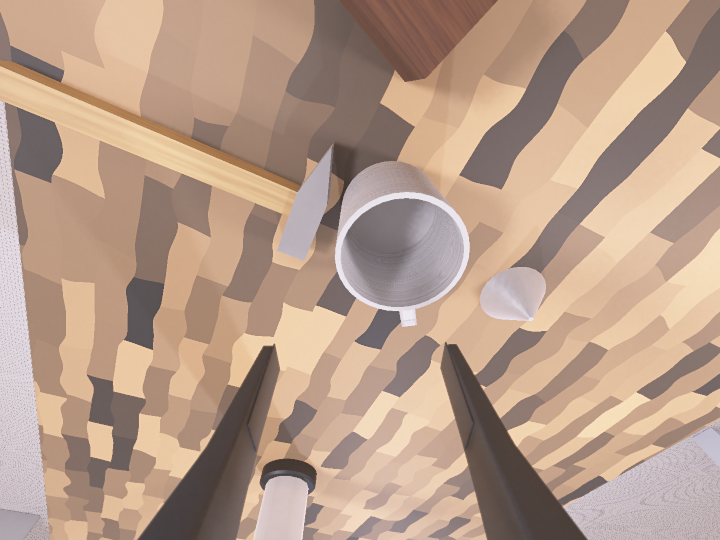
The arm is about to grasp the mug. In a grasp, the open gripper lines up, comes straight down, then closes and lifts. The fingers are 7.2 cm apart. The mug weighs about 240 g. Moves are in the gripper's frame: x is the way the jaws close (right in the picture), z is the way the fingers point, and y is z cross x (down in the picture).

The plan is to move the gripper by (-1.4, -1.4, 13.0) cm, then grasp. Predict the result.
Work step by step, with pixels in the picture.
Open fingertips: (295, 218) and (387, 218)
Their height above the table: 3.6 cm
Way in: clear.
The fingers overlap it by 5.3 cm from their tips.
Width at the pads: 0.6 cm
Once gripped, the pads press on it about 10° from head-on.
Weight: about 240 g
Center of mass: (394, 233), 4.4 cm horizontally from the middle of where it's gripped
The pads can hold that.
Answer: It's held firmly, and lifts cleanly.

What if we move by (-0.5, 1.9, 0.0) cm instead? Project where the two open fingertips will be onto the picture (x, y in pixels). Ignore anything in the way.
(273, 385) and (426, 384)

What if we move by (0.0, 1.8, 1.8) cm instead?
(290, 353) and (429, 352)

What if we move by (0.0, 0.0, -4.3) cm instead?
(246, 460) and (475, 458)

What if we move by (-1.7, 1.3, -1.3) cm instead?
(235, 402) and (406, 401)

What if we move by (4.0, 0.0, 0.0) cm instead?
(370, 355) and (534, 354)

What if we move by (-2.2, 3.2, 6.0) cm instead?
(272, 323) and (381, 322)

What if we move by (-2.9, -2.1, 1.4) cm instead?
(213, 299) and (376, 298)

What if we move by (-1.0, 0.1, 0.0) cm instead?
(256, 358) and (420, 357)
